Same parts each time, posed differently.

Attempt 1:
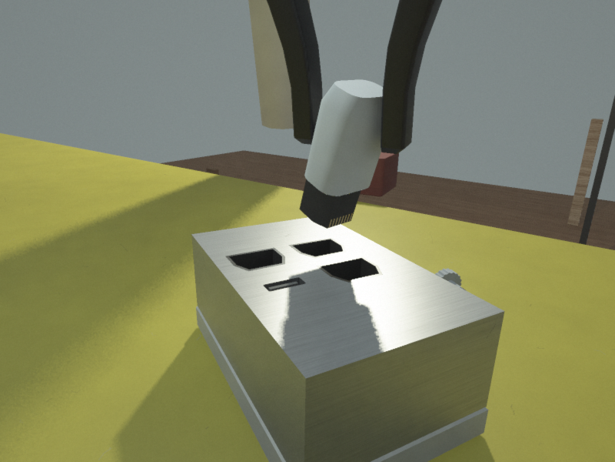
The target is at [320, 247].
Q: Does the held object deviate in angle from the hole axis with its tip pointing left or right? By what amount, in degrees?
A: left, 11 degrees

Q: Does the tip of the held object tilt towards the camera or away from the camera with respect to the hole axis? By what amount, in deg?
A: away, 18 degrees

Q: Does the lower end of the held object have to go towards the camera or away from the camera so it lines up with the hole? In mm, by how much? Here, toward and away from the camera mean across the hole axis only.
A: away, 2 mm
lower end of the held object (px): [327, 214]
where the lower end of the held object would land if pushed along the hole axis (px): [326, 249]
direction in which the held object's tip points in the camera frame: [-0.20, 0.78, 0.60]

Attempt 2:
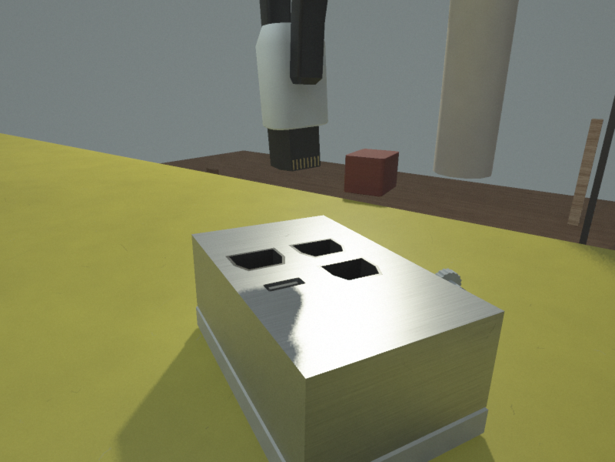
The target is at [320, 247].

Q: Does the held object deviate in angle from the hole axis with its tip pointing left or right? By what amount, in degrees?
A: right, 4 degrees

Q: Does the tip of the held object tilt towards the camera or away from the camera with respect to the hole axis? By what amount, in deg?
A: away, 3 degrees

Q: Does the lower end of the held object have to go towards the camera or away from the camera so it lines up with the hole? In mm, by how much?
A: towards, 6 mm
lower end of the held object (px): [298, 165]
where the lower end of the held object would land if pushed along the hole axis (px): [297, 241]
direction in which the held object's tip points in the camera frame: [0.06, 0.93, 0.37]

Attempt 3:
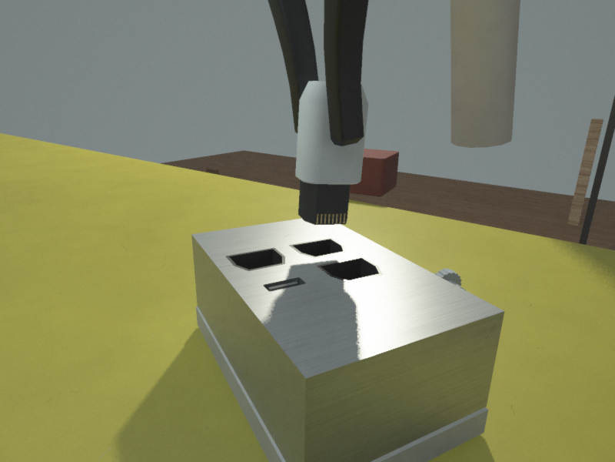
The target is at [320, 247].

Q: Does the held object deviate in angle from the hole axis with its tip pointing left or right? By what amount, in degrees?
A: left, 3 degrees

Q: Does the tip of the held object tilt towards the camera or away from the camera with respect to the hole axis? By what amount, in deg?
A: towards, 2 degrees

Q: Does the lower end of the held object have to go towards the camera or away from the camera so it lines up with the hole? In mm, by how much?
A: away, 2 mm
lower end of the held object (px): [324, 219]
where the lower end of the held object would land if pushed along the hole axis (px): [323, 250]
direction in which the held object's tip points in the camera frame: [-0.06, 0.95, 0.30]

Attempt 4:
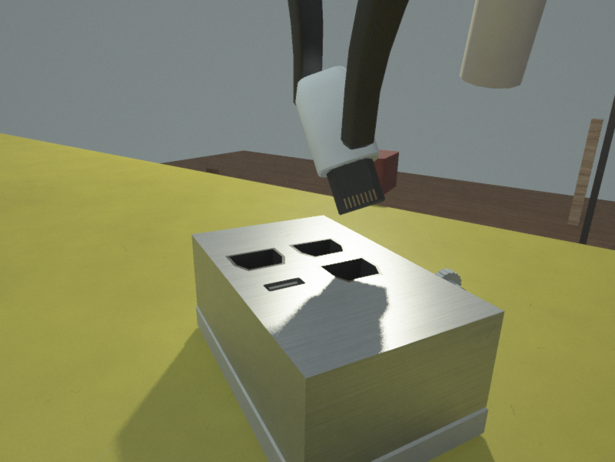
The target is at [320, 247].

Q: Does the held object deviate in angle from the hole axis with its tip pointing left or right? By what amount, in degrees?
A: right, 20 degrees

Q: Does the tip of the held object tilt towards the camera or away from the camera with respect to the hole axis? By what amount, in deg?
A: towards, 21 degrees

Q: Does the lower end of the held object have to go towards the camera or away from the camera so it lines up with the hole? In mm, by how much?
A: away, 8 mm
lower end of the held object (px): [361, 207]
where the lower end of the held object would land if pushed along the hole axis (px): [358, 257]
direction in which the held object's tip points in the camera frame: [0.29, 0.95, -0.05]

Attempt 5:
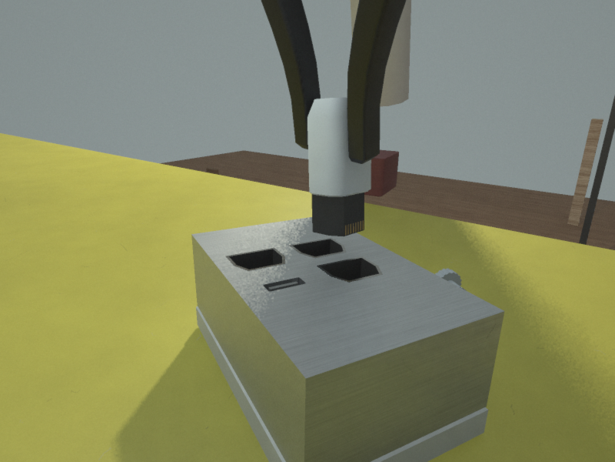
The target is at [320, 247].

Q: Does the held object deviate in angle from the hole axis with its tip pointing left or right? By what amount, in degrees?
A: right, 3 degrees

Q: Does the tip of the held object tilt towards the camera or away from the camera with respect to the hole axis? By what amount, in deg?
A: towards, 5 degrees

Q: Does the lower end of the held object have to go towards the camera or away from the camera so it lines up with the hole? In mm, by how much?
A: towards, 1 mm
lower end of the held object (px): [340, 230]
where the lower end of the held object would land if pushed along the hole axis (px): [339, 248]
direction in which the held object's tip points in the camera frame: [0.03, 0.97, 0.25]

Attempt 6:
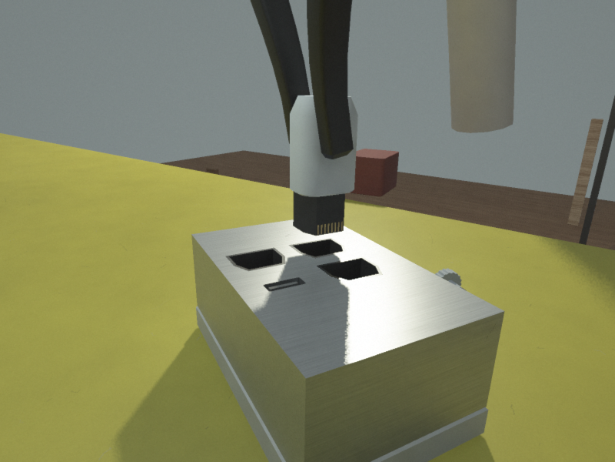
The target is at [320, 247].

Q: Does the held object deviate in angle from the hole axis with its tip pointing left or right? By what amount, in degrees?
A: 0 degrees

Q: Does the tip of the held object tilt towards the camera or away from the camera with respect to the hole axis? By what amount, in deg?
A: 0 degrees

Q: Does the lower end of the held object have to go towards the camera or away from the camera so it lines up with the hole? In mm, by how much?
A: 0 mm
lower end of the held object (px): [320, 228]
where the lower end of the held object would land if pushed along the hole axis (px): [320, 247]
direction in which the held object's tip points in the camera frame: [-0.02, 0.94, 0.33]

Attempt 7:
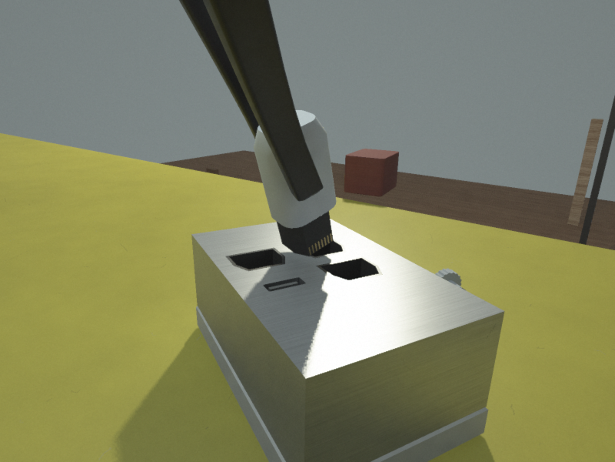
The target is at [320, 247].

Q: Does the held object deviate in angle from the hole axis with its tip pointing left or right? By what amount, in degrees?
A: right, 9 degrees

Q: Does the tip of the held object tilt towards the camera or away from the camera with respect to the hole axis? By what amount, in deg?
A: away, 19 degrees

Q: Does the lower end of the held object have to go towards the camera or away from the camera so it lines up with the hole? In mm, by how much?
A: away, 2 mm
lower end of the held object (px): [310, 241]
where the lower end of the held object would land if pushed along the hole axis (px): [310, 250]
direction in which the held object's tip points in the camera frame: [0.16, 0.78, 0.61]

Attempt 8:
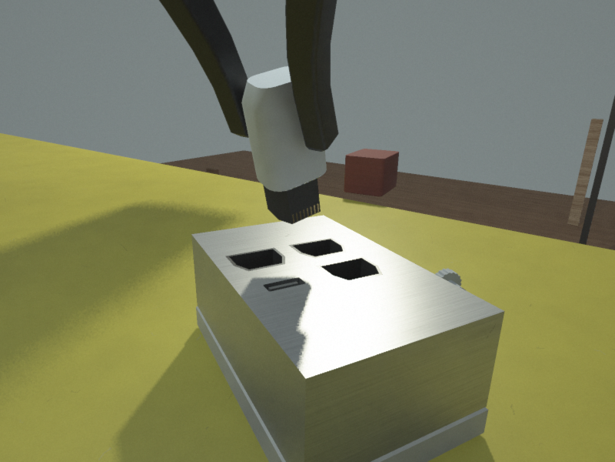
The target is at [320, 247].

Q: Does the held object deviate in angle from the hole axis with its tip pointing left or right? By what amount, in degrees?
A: right, 6 degrees

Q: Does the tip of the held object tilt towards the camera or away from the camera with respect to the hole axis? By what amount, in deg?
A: away, 20 degrees

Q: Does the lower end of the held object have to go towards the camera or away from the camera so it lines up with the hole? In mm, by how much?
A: away, 5 mm
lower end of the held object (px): [296, 209]
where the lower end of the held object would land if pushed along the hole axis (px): [296, 252]
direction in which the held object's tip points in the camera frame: [0.10, 0.77, 0.63]
